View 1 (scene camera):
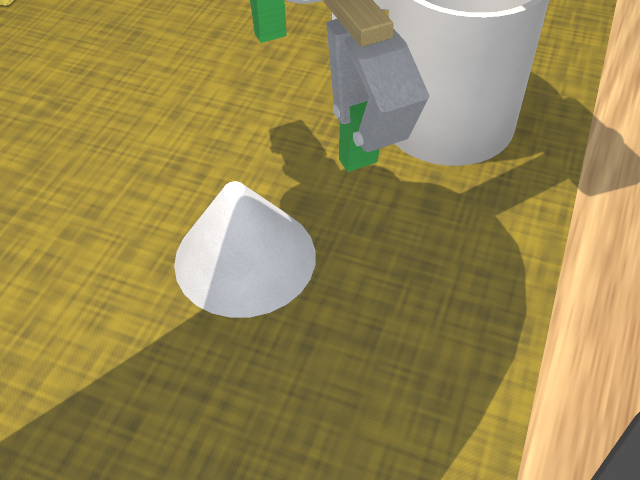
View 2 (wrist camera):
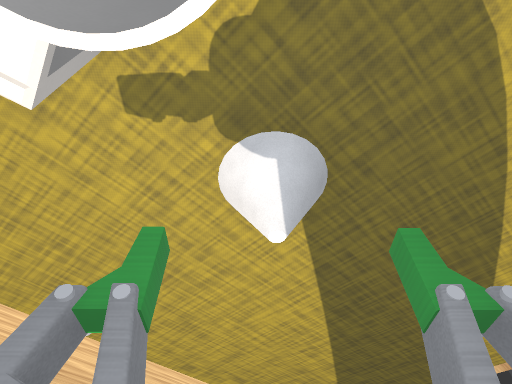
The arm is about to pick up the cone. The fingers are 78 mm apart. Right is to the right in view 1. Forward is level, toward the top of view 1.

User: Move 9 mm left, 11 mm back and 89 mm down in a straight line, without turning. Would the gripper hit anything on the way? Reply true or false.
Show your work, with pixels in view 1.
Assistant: Path of the gripper's tip: [310, 92] to [297, 252]
Height above the table: 84 mm to -5 mm
After 71 mm, the body of the gripper hits the mug at [476, 12].
Answer: true
